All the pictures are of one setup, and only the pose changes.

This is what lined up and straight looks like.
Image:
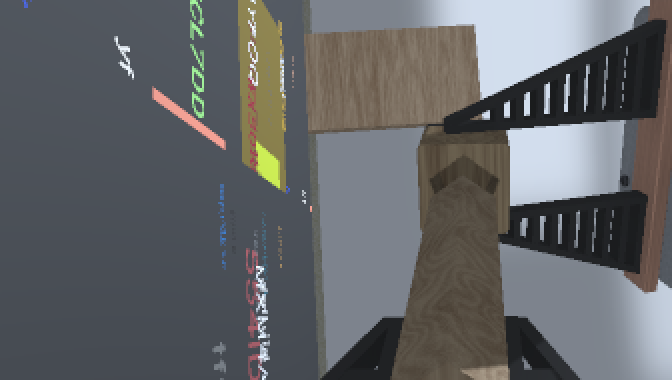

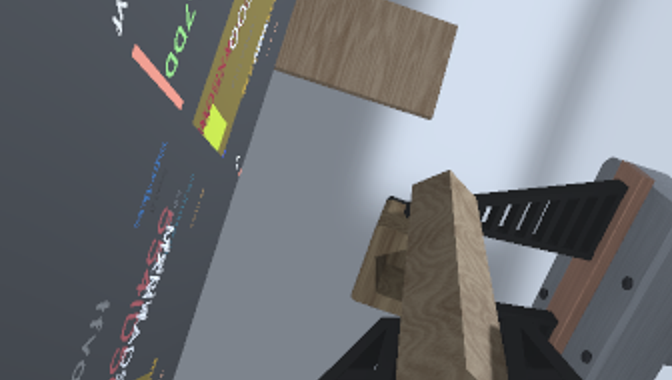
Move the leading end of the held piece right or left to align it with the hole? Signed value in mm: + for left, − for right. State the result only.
6.5
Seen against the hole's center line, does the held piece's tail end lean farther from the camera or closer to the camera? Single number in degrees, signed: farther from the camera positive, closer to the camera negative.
1
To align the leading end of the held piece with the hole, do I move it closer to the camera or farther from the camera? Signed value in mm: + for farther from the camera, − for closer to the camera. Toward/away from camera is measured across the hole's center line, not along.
33.6
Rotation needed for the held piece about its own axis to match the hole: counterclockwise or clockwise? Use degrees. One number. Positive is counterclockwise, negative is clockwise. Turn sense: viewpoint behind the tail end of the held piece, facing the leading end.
-8
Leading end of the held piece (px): [442, 201]
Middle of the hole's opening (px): [403, 277]

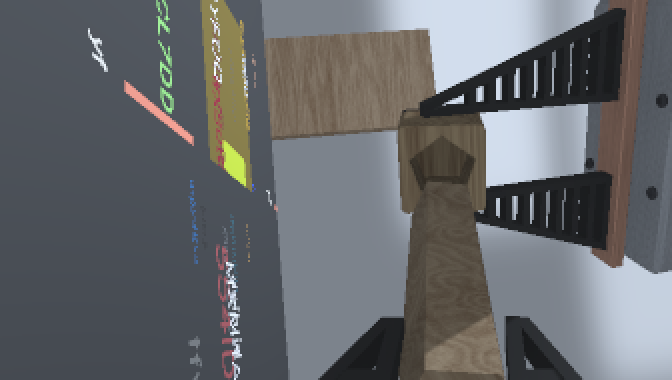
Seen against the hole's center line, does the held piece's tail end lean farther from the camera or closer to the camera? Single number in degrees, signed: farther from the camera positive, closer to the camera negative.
0
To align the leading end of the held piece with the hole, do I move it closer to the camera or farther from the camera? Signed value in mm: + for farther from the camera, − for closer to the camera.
-3.6
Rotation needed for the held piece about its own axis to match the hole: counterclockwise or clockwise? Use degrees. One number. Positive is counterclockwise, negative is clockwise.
-28
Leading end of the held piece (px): [444, 209]
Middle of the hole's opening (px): [442, 170]
